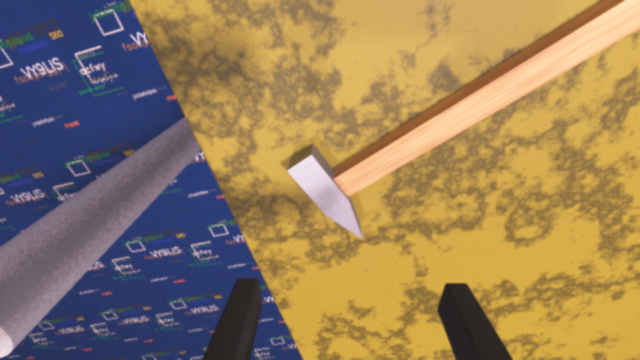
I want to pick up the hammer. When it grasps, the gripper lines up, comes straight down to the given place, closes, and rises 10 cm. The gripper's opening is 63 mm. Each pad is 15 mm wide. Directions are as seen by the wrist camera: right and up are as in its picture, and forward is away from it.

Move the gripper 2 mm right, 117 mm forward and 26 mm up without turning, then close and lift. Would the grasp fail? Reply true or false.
false

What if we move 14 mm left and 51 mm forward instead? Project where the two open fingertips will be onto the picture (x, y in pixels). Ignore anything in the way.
(254, 255) and (374, 258)

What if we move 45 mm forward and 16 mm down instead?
(279, 288) and (403, 292)
